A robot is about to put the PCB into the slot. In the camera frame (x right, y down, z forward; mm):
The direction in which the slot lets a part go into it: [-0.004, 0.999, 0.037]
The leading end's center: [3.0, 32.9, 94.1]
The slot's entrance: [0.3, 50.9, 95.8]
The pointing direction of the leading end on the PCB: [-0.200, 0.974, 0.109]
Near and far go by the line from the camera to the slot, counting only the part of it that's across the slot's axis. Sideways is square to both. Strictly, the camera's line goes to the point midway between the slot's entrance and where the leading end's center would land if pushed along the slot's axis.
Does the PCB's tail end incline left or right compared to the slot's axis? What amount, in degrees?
Right, 11 deg

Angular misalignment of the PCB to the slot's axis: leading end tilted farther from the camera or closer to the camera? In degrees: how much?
Farther, 4 deg

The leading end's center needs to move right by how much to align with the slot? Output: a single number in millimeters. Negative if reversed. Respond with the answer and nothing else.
-2.7

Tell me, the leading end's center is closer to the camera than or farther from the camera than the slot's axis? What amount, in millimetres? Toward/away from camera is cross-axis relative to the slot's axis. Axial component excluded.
Closer, 0.9 mm
